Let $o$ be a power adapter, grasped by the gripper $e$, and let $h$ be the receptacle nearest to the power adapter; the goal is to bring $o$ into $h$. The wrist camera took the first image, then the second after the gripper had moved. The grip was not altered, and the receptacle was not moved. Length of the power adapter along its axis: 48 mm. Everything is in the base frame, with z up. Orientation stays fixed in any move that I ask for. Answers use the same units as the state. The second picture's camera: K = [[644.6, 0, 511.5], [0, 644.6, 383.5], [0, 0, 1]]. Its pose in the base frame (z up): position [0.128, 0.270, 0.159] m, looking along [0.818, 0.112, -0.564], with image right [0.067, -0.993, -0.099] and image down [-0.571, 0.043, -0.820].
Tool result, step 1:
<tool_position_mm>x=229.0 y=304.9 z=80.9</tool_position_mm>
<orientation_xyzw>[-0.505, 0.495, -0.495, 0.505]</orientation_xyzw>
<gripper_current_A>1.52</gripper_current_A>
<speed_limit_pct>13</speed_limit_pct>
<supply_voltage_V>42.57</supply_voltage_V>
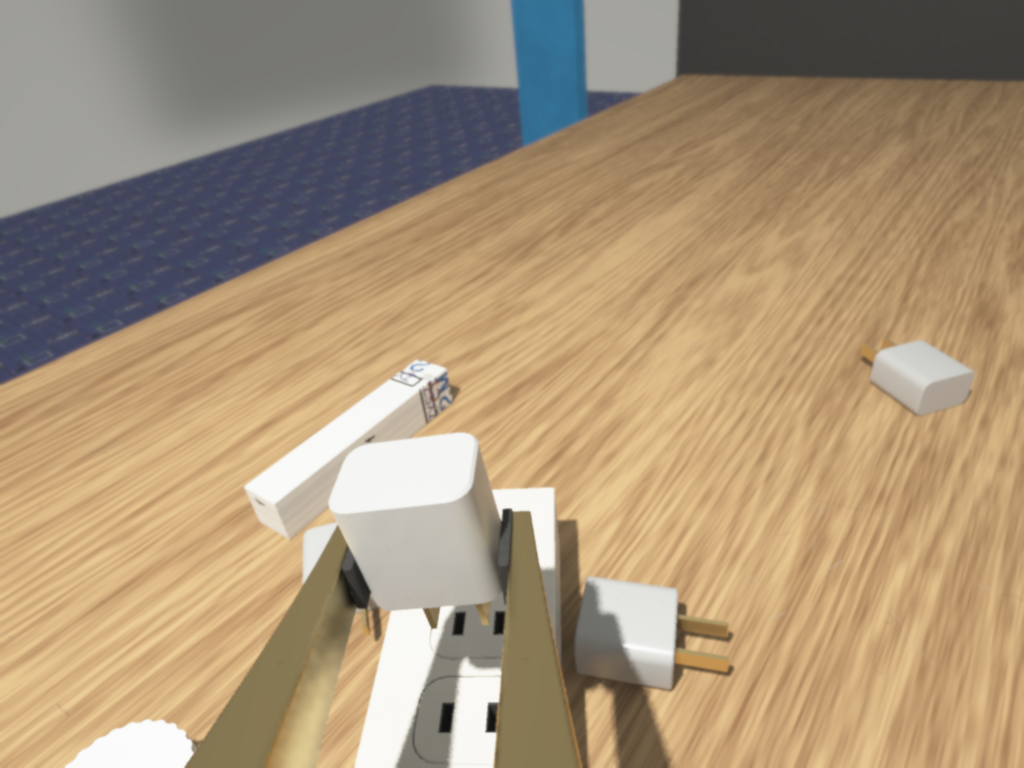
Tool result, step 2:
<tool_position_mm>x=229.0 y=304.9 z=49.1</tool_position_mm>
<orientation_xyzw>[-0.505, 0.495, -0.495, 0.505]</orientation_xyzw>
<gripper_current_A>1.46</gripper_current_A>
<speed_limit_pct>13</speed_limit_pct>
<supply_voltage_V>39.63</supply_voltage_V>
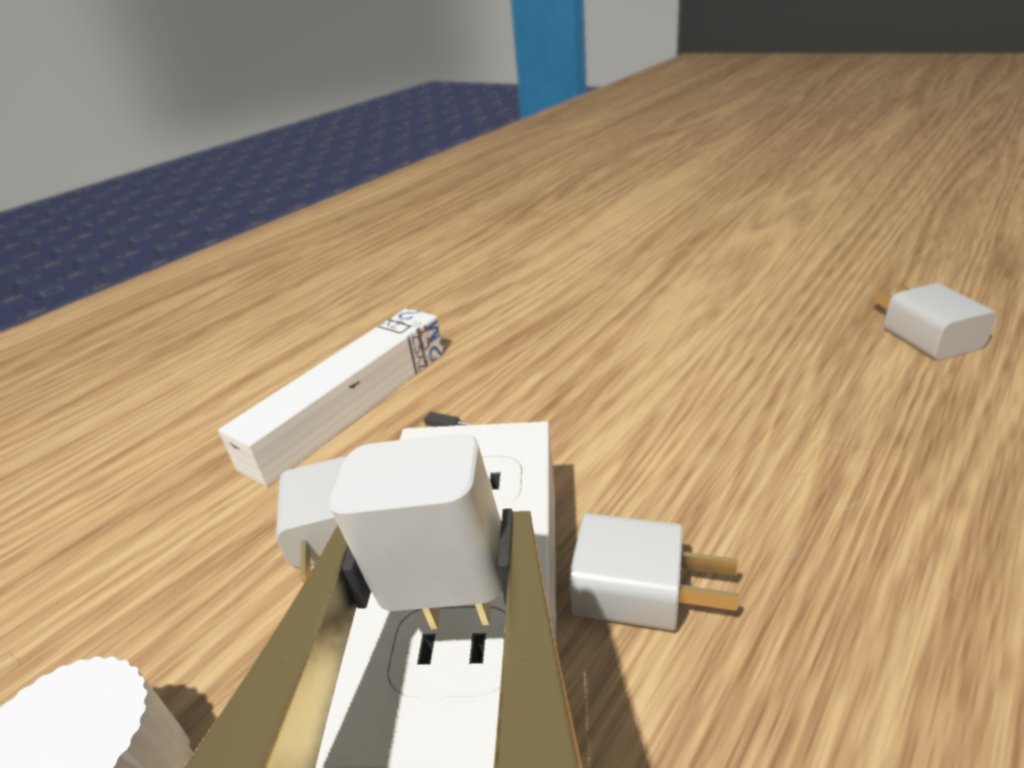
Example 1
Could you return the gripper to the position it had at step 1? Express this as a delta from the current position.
x=0.0 y=0.0 z=31.8

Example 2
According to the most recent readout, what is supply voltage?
39.63 V

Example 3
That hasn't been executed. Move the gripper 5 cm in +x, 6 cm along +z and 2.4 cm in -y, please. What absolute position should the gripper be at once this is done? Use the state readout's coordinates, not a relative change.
x=279.0 y=280.9 z=109.1
